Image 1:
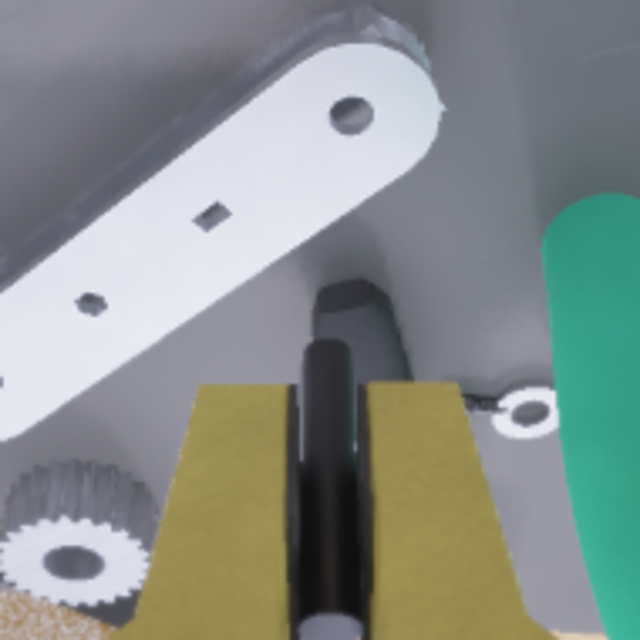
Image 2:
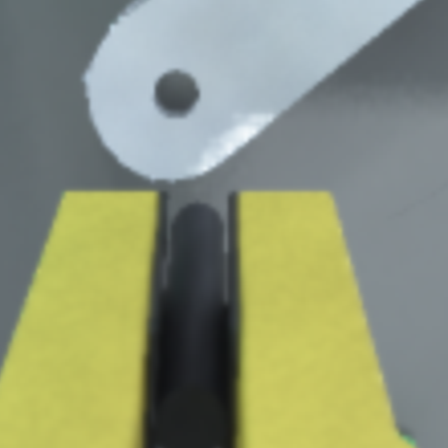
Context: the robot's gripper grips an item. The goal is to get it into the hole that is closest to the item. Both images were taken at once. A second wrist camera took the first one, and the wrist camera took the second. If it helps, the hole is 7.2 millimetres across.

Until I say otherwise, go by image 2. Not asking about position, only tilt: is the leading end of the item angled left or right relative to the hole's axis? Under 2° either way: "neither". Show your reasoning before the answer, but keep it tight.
Leading end at (197, 230)
30 mm back along its center line: (192, 381)
If it were straight, that would be at (176, 372)
The difference has a component of 17.4 px right
At about 11.55 px/mm, that's 17.4 / 11.55 = 1.5 mm
Its rear end leans asin(1.5 / 30) = 3° that way, so its leading end points left
Answer: Left
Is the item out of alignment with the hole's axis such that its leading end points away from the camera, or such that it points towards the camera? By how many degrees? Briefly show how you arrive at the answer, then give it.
Leading end at (197, 230)
30 mm back along its center line: (192, 381)
If it were straight, that would be at (176, 372)
The difference has a component of 5.9 px away from the camera
At about 12.82 px/mm, that's 5.9 / 12.82 = 0.5 mm
Its rear end leans asin(0.5 / 30) = 1° that way, so its leading end points towards the camera
Answer: 1° towards
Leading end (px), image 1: (327, 356)
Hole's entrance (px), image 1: (351, 116)
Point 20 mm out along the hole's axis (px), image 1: (361, 193)
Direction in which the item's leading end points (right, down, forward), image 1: [0.01, -0.66, 0.75]
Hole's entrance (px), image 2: (176, 94)
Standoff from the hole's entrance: 51.7 mm
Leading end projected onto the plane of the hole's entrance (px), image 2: (217, 96)
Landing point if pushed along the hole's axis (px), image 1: (309, 117)
